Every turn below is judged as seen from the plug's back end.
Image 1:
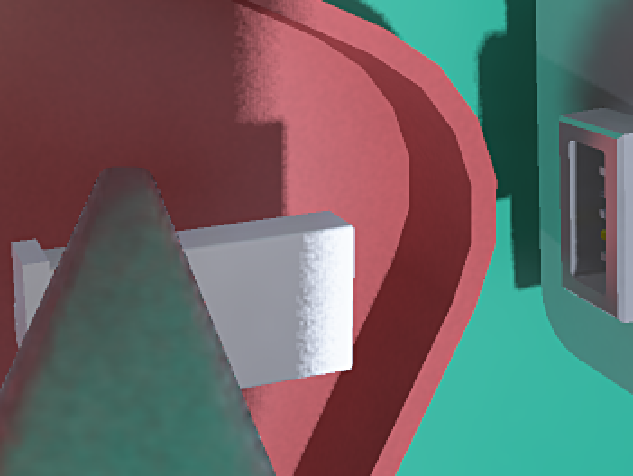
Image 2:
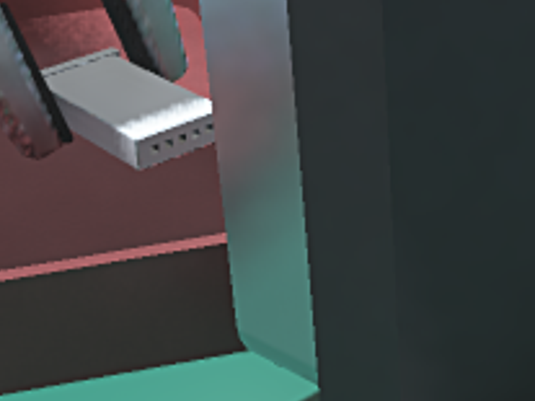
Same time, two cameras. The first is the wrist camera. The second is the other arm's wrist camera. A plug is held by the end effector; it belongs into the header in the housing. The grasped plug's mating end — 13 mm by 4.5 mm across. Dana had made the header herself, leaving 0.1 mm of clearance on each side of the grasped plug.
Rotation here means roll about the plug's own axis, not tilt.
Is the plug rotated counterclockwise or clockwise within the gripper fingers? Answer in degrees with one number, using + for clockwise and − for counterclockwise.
-11

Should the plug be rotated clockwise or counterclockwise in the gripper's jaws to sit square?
clockwise
